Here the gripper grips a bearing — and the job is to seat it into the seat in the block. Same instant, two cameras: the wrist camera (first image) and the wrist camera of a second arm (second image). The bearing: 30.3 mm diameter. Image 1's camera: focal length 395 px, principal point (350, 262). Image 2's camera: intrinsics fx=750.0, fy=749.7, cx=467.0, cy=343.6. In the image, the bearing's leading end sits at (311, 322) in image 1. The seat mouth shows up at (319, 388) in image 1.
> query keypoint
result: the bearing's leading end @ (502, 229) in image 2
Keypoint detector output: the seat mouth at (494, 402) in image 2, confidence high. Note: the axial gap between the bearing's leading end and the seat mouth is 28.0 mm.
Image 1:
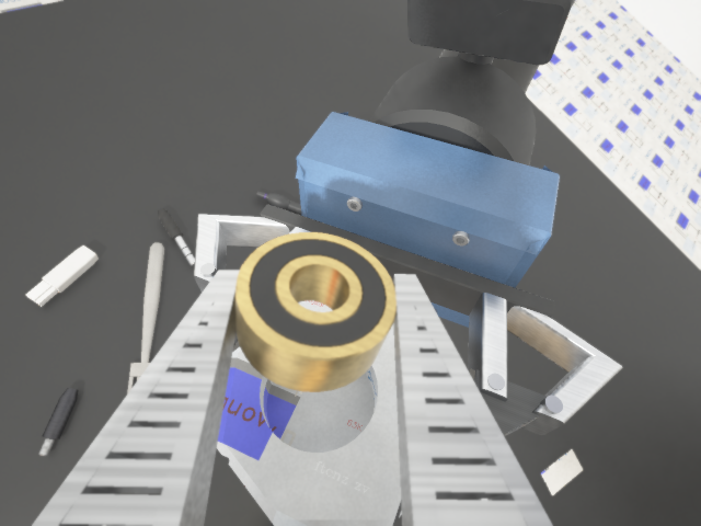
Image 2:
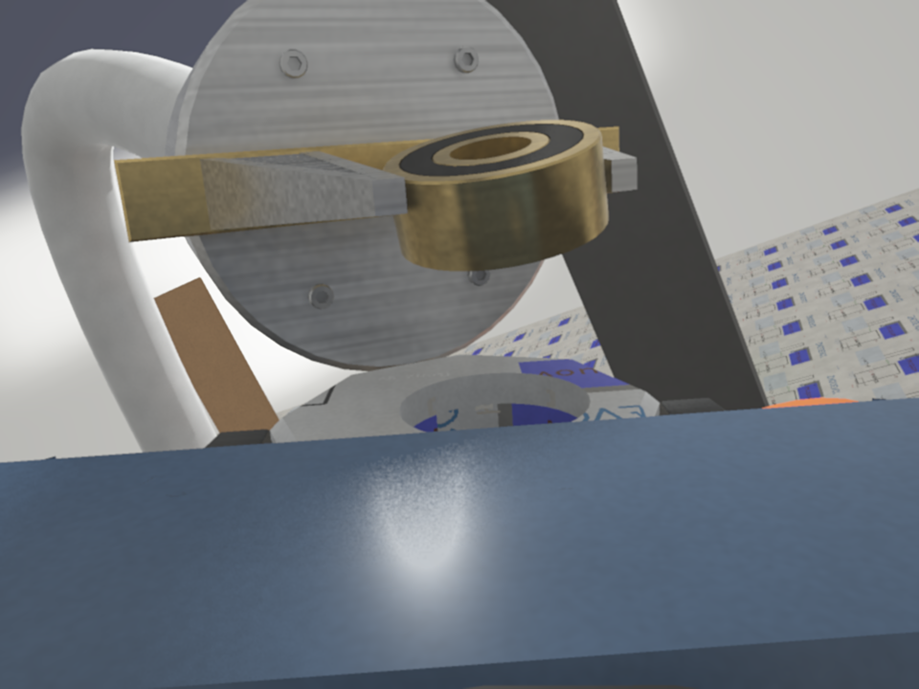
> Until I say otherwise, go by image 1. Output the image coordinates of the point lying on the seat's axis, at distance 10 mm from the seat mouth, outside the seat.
(317, 375)
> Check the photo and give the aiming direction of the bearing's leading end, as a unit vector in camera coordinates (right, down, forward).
[-0.20, 0.67, 0.71]
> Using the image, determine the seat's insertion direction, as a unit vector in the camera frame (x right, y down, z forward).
[-0.02, 0.57, 0.82]
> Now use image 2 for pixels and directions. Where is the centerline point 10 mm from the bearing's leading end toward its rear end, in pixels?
(492, 161)
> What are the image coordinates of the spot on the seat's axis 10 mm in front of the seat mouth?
(490, 342)
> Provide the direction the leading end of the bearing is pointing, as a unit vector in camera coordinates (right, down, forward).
[0.17, 0.88, 0.45]
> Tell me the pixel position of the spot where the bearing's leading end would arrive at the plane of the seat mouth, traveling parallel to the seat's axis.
(512, 410)
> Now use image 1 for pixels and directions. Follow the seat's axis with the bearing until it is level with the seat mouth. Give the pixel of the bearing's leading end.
(317, 369)
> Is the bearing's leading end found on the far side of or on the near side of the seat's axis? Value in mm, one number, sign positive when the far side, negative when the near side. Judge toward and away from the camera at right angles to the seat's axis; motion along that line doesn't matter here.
5
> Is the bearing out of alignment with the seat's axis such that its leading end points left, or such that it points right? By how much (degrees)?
11.6° left
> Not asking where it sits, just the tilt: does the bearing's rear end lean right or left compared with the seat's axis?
Right
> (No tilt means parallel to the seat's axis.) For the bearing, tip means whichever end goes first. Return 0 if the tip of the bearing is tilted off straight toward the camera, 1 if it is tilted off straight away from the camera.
0
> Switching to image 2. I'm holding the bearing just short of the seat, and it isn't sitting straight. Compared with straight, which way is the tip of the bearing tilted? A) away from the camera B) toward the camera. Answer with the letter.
A
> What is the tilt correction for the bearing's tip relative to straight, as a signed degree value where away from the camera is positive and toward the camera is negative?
-12.1°
